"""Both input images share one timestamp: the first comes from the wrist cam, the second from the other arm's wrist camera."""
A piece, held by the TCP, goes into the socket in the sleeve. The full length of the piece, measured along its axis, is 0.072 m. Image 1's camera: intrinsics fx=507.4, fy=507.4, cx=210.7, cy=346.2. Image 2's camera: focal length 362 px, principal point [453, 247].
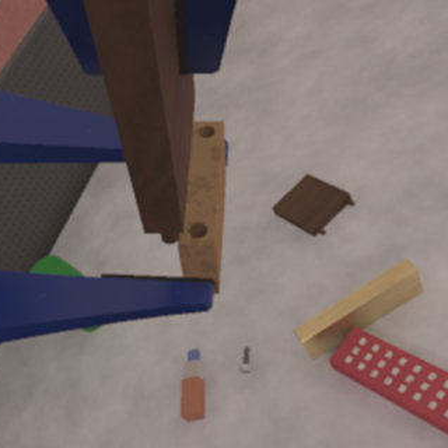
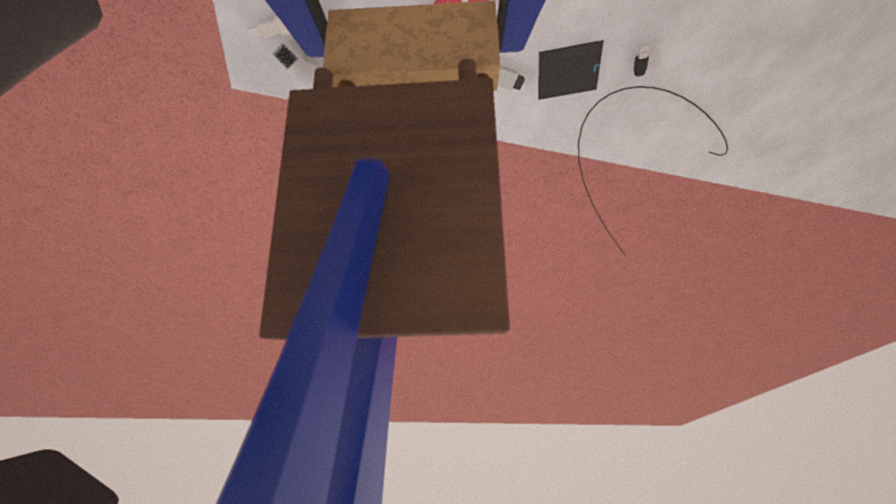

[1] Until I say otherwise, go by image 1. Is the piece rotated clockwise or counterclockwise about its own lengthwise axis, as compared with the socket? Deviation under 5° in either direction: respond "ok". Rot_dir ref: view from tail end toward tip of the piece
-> ok

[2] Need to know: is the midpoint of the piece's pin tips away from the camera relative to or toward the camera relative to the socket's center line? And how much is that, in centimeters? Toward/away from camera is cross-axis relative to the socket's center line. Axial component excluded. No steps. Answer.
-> 0.28 cm toward

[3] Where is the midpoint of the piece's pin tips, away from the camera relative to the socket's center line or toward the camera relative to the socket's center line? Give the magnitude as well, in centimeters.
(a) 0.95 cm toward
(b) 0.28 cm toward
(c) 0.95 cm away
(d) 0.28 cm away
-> b

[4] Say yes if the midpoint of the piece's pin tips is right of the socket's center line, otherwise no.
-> no

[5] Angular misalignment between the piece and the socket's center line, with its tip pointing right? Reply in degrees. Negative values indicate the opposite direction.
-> 0

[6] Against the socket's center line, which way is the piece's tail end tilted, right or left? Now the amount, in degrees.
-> 0°

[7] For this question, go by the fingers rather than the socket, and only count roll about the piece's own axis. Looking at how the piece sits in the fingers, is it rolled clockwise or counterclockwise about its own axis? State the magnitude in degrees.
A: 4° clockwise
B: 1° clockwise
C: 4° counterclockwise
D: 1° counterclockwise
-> A
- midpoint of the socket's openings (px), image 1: [202, 177]
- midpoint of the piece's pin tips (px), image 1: [176, 185]
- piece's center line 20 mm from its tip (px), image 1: [167, 127]
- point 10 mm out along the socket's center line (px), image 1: [199, 150]
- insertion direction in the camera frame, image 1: [0.06, 0.46, 0.88]
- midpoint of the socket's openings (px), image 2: [413, 83]
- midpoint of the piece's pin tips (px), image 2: [394, 68]
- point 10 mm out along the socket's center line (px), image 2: [413, 112]
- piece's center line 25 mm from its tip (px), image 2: [392, 147]
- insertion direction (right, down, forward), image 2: [-0.03, -0.96, 0.29]
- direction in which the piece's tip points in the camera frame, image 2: [-0.03, -0.96, 0.29]
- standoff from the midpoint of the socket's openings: 0.10 cm
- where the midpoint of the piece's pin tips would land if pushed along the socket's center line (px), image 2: [395, 65]
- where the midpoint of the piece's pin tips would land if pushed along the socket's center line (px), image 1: [176, 187]
